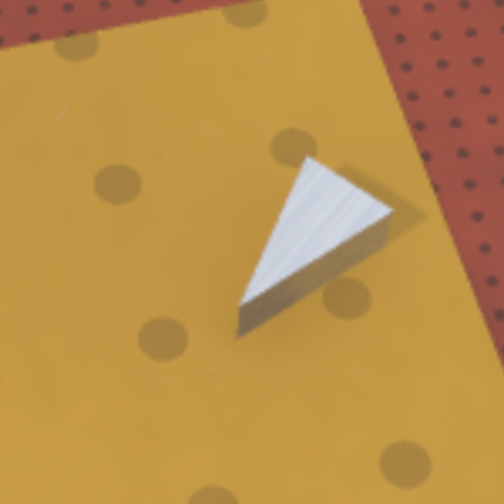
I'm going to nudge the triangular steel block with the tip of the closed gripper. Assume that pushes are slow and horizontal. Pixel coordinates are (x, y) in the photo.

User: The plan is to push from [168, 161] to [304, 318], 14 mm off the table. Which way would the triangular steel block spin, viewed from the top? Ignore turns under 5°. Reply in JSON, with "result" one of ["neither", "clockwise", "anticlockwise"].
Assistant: {"result": "anticlockwise"}
